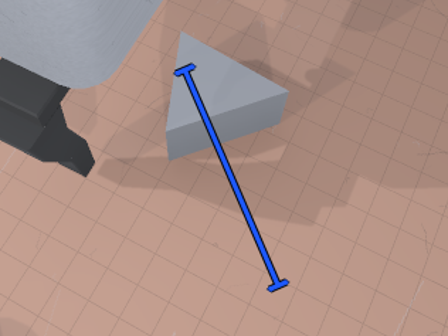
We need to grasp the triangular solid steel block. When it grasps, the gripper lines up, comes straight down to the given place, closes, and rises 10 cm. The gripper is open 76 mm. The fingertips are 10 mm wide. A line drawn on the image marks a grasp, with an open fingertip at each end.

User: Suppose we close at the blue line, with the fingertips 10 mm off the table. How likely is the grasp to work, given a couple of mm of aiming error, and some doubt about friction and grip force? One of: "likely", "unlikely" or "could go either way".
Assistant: unlikely
